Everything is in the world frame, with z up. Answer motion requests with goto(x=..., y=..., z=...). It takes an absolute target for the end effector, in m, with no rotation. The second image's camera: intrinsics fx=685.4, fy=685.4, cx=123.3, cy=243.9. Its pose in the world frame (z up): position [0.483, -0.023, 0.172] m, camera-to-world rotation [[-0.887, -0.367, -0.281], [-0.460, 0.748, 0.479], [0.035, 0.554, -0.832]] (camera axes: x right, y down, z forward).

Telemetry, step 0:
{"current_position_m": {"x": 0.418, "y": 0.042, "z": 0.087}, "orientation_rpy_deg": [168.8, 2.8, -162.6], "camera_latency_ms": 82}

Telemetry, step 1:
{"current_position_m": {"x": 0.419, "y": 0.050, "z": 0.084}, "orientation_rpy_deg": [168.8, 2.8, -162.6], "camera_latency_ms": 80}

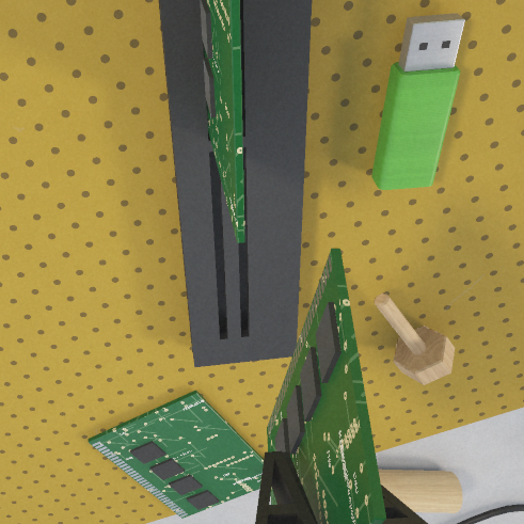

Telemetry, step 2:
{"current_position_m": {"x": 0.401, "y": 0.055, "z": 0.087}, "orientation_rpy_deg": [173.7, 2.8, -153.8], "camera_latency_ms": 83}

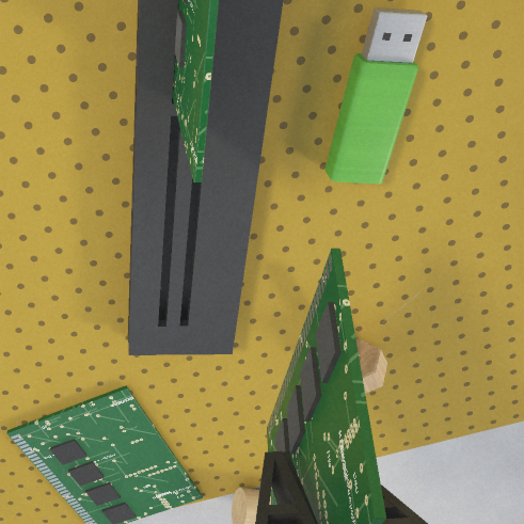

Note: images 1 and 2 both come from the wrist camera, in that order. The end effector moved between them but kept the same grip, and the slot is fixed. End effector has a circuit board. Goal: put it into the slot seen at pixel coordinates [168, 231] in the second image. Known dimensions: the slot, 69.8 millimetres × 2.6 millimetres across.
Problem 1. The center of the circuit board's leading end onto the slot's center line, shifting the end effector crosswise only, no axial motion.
goto(x=0.420, y=0.068, z=0.087)

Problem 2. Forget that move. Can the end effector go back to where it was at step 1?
goto(x=0.419, y=0.050, z=0.084)
